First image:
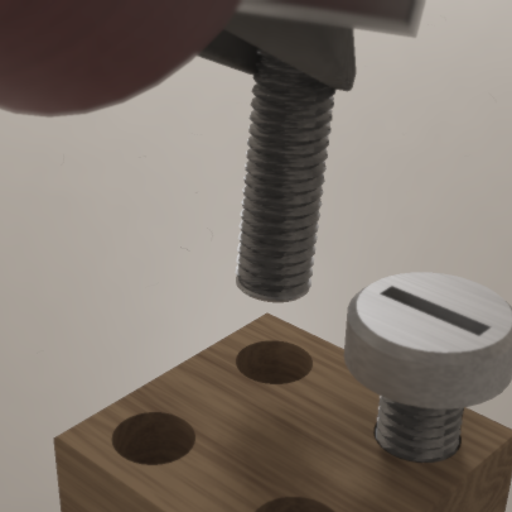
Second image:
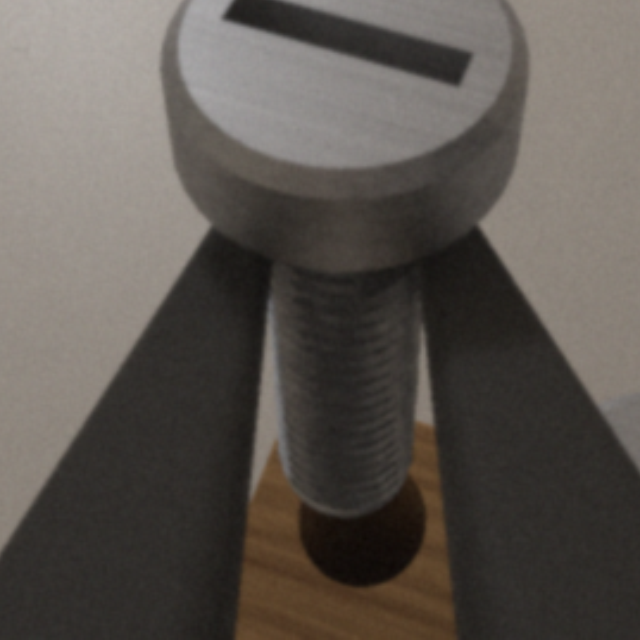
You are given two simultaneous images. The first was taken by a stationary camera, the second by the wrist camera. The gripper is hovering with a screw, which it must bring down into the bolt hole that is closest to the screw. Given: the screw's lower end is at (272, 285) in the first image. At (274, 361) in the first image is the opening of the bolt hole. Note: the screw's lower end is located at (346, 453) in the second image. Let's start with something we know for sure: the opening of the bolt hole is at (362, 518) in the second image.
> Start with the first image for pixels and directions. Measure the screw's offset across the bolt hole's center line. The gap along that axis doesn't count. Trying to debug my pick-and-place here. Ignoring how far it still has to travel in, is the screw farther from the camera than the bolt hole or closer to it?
Farther
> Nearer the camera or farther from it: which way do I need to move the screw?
Nearer the camera.
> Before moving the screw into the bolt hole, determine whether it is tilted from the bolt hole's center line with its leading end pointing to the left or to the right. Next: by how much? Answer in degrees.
4 degrees left
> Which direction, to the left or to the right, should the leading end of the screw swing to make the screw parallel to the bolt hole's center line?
right
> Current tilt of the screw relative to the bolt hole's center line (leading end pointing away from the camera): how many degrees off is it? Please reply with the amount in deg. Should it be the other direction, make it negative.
-2
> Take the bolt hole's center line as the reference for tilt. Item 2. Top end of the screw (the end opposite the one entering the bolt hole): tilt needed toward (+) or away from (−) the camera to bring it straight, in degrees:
2°
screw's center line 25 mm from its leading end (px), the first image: (282, 196)
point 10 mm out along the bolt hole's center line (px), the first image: (275, 330)
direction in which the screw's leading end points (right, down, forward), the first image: [-0.02, 0.86, 0.51]
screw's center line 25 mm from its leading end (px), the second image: (346, 363)
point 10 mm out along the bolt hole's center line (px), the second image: (359, 493)
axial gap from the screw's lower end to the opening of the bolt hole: 23 mm
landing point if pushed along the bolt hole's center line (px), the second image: (353, 515)
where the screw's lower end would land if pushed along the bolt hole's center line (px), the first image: (269, 359)
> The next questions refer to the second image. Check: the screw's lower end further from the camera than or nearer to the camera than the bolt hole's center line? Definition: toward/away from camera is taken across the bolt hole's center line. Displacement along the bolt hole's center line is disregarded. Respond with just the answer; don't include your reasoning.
further
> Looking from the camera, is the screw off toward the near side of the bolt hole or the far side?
Far side
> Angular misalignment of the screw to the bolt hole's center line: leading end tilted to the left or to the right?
left
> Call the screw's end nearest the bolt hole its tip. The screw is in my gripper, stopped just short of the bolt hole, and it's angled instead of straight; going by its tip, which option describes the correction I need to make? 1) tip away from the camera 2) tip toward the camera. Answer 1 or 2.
1
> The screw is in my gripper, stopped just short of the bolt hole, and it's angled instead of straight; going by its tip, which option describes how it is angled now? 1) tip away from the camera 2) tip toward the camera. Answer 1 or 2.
2
